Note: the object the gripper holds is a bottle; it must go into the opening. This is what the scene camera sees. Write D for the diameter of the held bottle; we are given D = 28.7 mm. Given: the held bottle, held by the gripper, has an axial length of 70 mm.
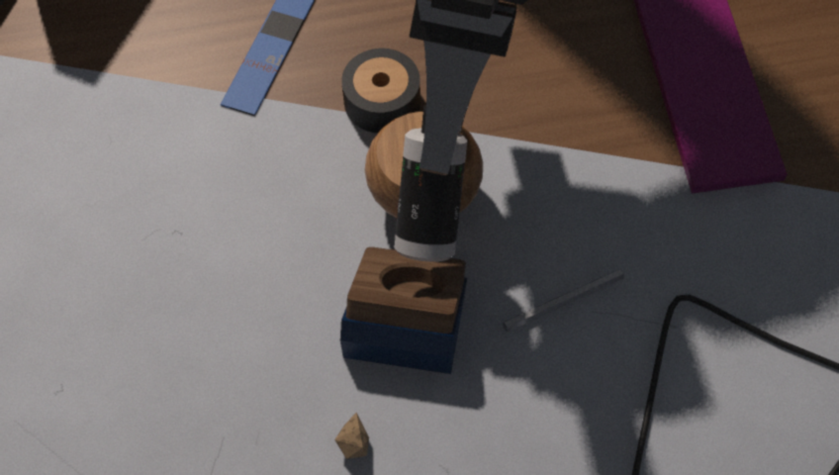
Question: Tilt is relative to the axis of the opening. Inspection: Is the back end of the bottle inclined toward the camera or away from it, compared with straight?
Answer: The back end is inclined 14° away from the camera.
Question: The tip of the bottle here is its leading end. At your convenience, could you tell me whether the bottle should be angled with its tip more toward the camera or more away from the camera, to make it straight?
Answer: Away
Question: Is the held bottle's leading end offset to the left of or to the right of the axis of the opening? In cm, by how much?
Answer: Right, 0.41 cm
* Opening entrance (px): x=413, y=279
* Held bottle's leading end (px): x=424, y=254
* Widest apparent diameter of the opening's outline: 62 px
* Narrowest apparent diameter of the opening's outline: 32 px
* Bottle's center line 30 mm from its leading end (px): x=430, y=192
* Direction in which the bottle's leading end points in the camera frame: [-0.10, 0.96, 0.26]
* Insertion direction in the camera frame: [-0.08, 0.88, 0.48]
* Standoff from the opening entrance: 1.47 cm
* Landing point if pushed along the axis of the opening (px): x=421, y=280
